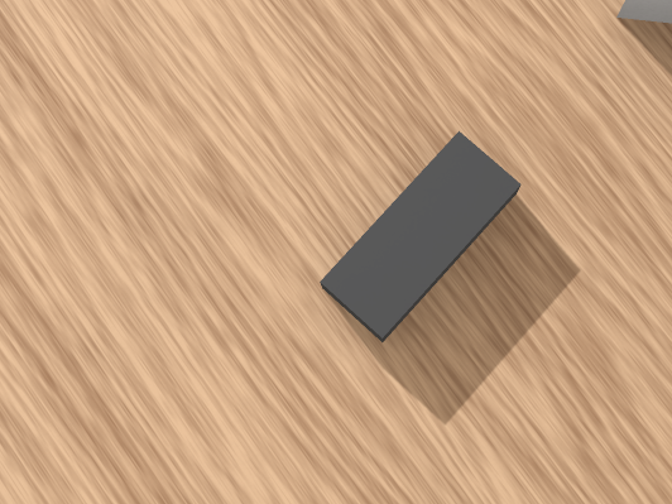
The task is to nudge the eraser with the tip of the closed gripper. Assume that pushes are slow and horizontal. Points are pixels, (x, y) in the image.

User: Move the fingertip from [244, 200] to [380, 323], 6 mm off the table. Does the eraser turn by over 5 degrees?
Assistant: Yes.
